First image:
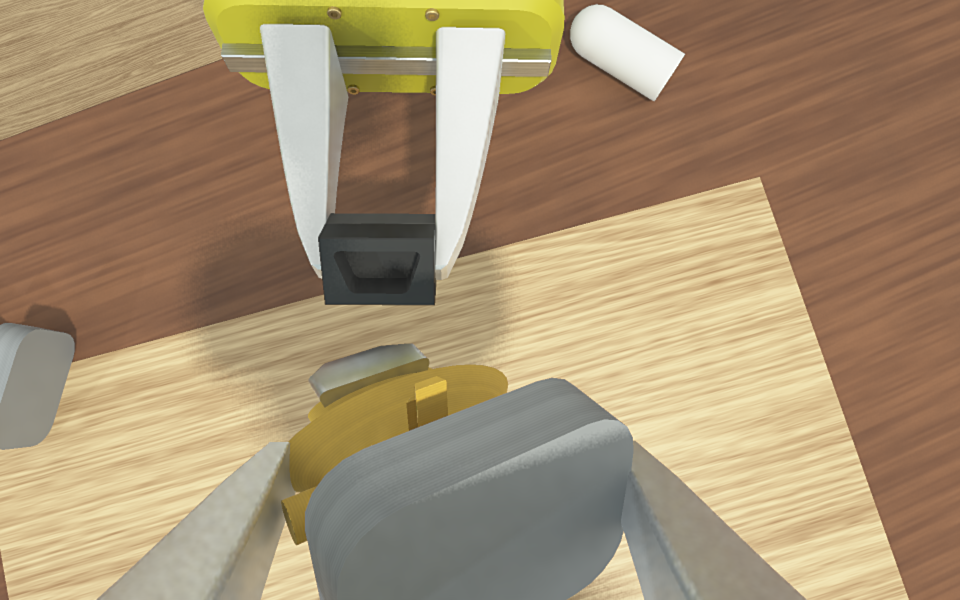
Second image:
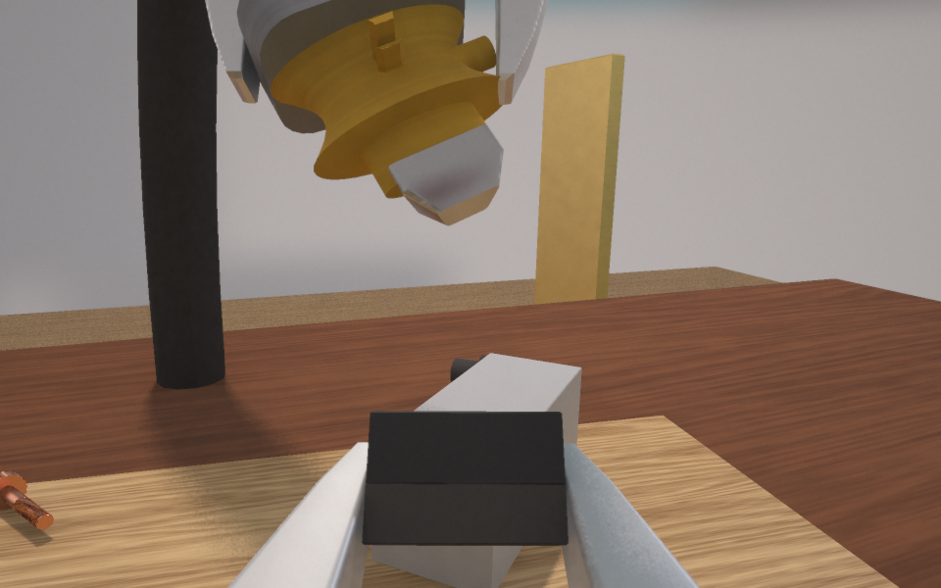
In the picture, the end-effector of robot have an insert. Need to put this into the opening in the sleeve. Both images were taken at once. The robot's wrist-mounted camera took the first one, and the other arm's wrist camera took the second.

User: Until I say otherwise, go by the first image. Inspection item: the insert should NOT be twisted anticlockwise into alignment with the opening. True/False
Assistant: True
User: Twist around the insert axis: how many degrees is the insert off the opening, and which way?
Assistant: 3°, counterclockwise
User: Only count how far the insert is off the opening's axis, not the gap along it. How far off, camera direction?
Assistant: 2.8 mm too far from the camera.
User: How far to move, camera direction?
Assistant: 2.8 mm toward the camera.
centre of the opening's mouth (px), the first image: (378, 272)
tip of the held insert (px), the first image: (355, 369)
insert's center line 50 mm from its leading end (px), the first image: (450, 489)
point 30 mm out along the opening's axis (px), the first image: (366, 316)
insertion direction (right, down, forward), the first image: [-0.04, -0.46, 0.89]
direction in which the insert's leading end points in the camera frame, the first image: [-0.52, -0.39, 0.76]
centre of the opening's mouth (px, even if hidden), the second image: (466, 422)
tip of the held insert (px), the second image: (468, 208)
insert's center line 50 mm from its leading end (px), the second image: (378, 66)
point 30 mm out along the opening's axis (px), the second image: (467, 290)
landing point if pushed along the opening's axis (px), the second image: (467, 425)
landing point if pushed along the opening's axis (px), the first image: (377, 280)
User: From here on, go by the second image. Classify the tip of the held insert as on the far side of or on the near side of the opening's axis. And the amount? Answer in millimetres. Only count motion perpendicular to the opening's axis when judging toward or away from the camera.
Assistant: far side, 2.9 mm
